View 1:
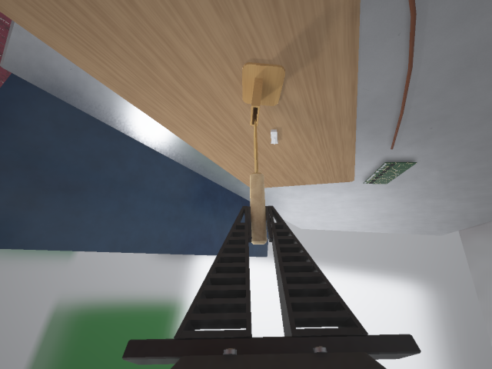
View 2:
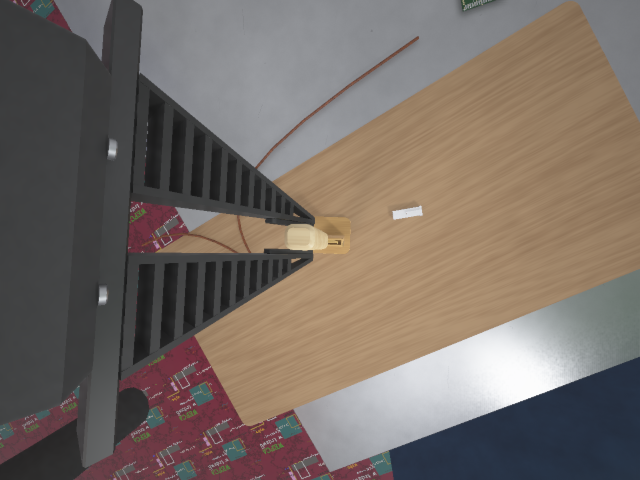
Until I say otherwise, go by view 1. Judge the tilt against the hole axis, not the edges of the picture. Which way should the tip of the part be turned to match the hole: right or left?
Right

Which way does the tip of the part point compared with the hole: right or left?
Left
